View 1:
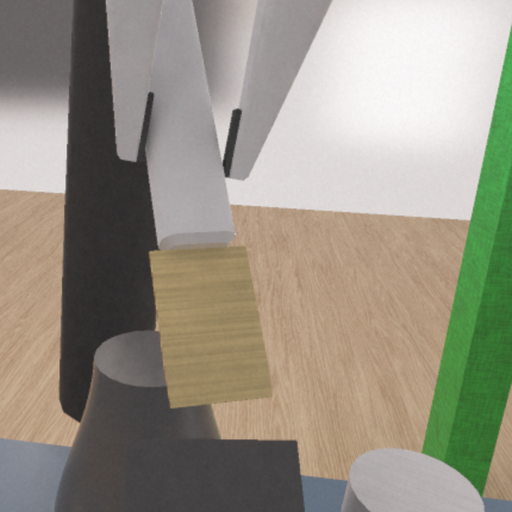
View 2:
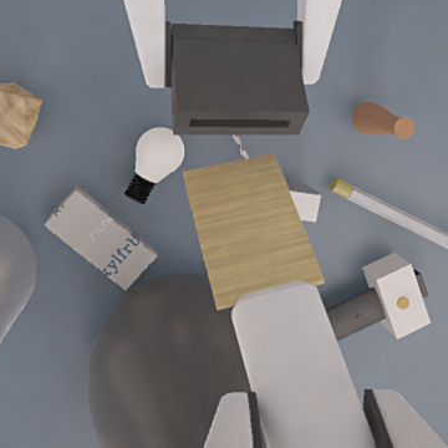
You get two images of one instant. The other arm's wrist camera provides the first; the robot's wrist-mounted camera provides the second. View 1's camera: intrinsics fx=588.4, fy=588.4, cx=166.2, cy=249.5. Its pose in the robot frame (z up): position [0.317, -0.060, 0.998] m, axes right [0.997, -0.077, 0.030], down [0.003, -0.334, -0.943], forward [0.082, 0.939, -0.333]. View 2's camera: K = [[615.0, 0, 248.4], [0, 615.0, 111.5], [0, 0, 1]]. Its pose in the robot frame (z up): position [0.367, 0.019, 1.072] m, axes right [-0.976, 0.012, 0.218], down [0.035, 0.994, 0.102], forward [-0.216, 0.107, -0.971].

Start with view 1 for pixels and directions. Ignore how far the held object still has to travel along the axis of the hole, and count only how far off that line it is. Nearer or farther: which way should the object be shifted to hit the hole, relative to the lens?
Nearer
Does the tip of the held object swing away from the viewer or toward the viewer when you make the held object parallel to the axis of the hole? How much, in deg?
10° toward
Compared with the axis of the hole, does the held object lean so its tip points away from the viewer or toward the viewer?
away
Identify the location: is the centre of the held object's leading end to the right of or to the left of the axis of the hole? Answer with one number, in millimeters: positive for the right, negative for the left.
3.0
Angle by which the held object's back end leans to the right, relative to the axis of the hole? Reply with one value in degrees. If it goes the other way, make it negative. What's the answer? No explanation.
-7
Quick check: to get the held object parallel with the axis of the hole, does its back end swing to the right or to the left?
right
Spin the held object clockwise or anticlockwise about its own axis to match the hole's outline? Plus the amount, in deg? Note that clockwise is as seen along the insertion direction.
7° clockwise
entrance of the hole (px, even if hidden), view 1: (209, 445)
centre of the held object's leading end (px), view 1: (222, 402)
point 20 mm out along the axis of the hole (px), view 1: (206, 351)
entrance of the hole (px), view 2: (240, 123)
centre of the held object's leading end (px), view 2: (228, 163)
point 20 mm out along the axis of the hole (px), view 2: (249, 195)
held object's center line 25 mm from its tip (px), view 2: (257, 250)
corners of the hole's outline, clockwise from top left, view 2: (190, 119), (291, 119), (288, 127), (189, 127)
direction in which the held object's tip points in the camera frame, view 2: [-0.27, -0.72, 0.64]
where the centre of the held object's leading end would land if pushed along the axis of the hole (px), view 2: (225, 129)
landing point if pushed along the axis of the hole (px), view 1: (224, 448)
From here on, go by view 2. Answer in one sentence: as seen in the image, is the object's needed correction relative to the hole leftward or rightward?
Its needed correction is rightward.
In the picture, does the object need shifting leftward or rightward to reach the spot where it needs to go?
It needs shifting rightward.
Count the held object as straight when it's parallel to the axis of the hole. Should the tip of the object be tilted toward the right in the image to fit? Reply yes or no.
yes
